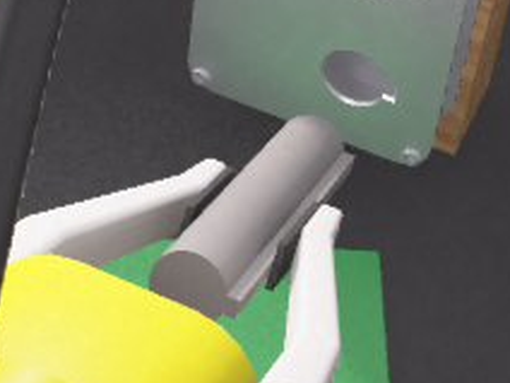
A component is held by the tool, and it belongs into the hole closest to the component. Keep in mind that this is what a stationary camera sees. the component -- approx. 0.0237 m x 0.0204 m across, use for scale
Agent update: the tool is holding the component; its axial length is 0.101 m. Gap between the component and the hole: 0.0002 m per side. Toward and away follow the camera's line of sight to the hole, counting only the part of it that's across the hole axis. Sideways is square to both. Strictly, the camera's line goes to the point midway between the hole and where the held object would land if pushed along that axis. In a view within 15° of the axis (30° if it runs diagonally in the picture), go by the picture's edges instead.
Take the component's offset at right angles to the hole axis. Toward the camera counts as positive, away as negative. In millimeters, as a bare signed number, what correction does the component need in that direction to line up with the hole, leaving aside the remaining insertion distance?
-3.4
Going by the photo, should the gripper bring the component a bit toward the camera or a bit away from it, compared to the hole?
A bit away from the camera, 3.4 mm.
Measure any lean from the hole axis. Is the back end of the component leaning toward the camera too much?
Yes
